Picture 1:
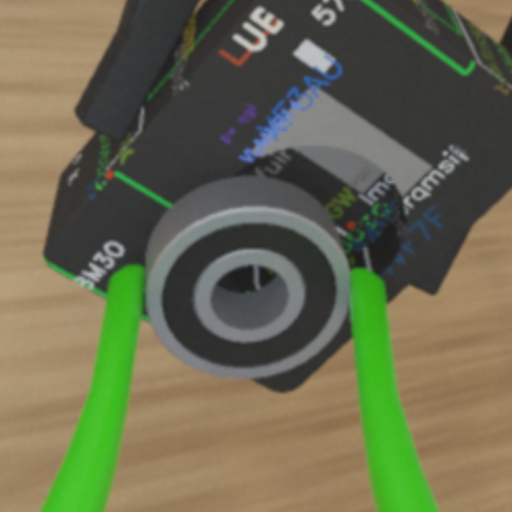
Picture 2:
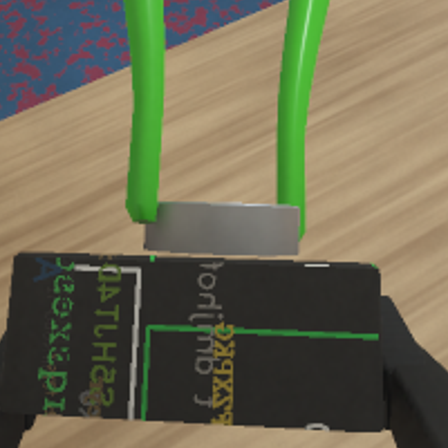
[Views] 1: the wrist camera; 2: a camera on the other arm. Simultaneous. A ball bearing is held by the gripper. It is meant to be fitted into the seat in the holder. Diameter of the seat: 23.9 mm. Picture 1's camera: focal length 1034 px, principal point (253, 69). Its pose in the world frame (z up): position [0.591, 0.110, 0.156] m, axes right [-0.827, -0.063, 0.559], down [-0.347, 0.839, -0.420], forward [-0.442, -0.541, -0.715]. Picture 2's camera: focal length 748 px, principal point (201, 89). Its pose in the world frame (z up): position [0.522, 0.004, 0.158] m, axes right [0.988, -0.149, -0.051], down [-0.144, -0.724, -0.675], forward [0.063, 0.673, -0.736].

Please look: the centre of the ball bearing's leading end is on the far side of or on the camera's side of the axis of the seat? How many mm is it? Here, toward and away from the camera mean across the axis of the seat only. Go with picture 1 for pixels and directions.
2 mm to the far side
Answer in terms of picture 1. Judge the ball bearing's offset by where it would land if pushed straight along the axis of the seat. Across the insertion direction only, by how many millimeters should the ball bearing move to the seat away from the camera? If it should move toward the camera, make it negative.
-2 mm
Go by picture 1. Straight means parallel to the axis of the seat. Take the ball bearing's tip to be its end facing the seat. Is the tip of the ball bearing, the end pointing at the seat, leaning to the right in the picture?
No
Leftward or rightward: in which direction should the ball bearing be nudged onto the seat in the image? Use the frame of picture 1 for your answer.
Rightward
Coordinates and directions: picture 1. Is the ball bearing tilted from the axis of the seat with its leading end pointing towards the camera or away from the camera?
away
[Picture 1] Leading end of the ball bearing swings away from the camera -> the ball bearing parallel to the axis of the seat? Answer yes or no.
no
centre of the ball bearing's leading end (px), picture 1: (244, 262)
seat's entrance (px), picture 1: (308, 228)
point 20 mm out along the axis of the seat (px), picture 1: (324, 346)
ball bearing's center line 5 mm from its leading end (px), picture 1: (248, 286)
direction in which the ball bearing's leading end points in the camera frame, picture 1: [-0.10, -0.40, 0.91]
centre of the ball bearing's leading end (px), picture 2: (221, 251)
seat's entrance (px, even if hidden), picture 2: (185, 267)
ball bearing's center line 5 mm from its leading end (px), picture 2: (222, 217)
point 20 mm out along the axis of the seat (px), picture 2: (191, 129)
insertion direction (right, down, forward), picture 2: [-0.04, 0.96, -0.27]
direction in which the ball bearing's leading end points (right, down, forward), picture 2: [-0.03, 0.99, -0.17]
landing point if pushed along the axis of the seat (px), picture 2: (220, 270)
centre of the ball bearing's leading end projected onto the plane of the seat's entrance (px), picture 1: (243, 247)
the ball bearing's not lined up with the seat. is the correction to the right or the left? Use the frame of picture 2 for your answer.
to the left
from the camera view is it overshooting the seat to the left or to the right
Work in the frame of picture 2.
to the right
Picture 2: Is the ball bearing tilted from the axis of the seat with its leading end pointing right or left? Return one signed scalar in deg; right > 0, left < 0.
0
